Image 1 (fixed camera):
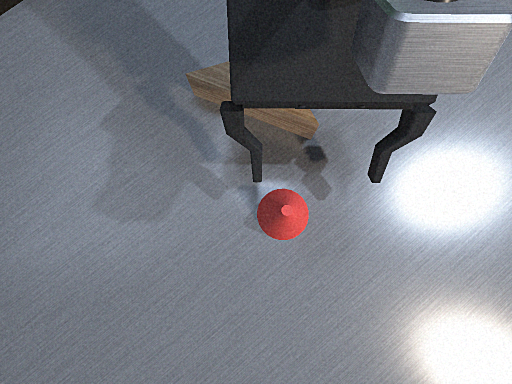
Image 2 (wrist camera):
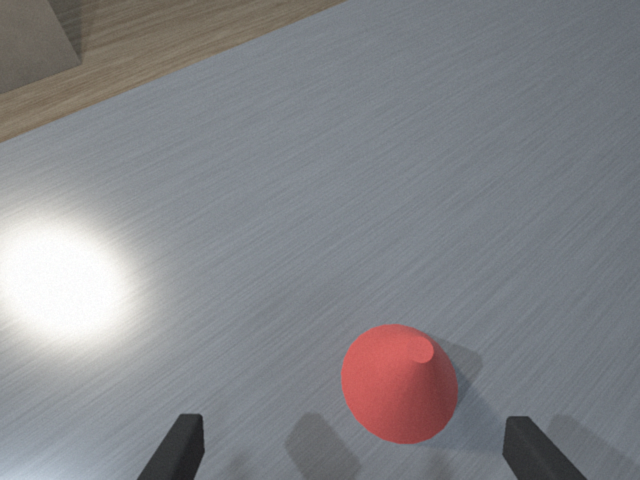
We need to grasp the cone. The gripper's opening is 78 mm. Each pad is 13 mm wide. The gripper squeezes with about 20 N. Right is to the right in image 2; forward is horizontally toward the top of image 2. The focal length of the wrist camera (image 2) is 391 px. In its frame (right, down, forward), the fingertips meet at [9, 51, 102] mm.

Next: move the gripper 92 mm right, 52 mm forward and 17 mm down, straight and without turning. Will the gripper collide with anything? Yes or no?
Yes

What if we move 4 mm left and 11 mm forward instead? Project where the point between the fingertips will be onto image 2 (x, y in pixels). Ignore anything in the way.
[339, 391]

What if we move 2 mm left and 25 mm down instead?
[339, 447]

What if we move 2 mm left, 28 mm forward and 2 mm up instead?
[345, 330]

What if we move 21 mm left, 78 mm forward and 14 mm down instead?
[290, 222]

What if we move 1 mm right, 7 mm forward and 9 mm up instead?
[360, 399]

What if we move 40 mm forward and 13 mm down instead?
[345, 311]

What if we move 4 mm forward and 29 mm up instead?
[365, 393]
